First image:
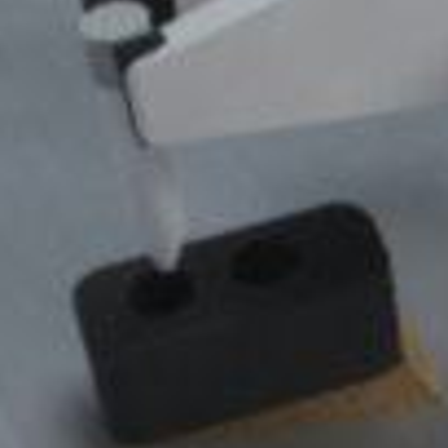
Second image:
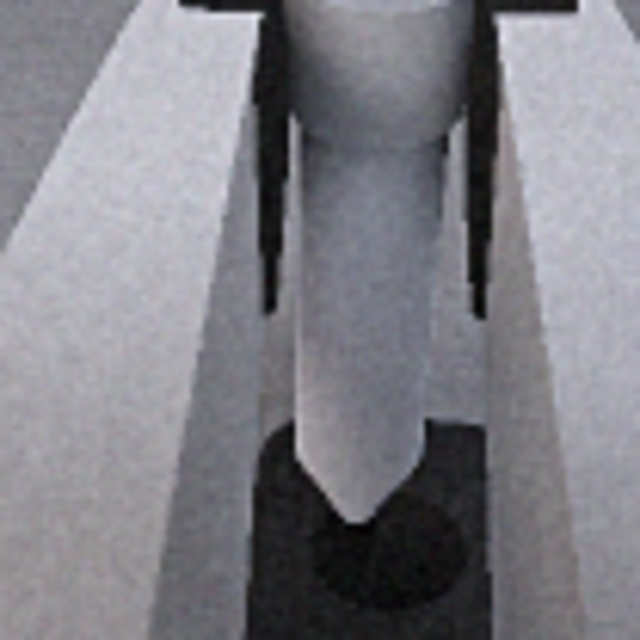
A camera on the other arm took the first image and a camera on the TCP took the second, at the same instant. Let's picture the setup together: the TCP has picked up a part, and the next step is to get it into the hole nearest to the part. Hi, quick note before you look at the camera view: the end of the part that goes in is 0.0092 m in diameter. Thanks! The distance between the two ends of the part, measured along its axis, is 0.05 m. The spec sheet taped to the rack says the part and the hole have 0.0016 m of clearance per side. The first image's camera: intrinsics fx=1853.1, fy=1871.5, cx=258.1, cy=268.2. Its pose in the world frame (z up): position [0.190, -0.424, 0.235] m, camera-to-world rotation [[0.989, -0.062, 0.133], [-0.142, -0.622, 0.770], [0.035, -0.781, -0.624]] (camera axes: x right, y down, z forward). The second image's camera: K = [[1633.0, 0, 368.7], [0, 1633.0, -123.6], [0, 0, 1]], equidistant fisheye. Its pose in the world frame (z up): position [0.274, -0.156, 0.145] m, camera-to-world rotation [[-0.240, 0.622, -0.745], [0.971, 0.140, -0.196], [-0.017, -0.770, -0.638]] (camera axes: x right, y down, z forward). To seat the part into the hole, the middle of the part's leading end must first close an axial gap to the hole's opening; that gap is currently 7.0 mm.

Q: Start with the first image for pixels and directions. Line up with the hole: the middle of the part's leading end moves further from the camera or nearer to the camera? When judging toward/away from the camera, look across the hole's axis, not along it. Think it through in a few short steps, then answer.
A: The first image: tip at (167, 266), hole at (160, 291)
The second image: tip at (355, 511), hole at (387, 547)
Let g be the gap along the axis, d the offset away from the first image's camera, and s the offset to the right in the first image
s ≈ 2.3 mm
In the first image it looks 3.9 mm out along the axis: 0.76 g + 0.65 d = 3.9
In the second image it looks -2.5 mm across the axis (right is positive): 0.99 d - 0.16 s = -2.5
Solving: g = 7.0 mm, d = -2.2 mm
Final answer: further

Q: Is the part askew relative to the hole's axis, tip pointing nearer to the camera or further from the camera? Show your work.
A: If it were straight, the part would be seen about 50° from end-on
It's seen about 52° from end-on
Its rear end leans 52 - 50 = 2° further from the camera, so its tip points nearer to the camera
Final answer: nearer
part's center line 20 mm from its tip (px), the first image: (147, 174)
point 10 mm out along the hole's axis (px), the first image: (149, 248)
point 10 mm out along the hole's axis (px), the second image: (390, 467)
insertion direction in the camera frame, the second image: [-0.01, 0.88, 0.48]
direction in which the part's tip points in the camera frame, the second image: [-0.03, 0.87, 0.50]
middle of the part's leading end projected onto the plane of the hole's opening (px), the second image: (355, 565)
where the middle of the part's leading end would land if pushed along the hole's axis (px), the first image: (174, 295)
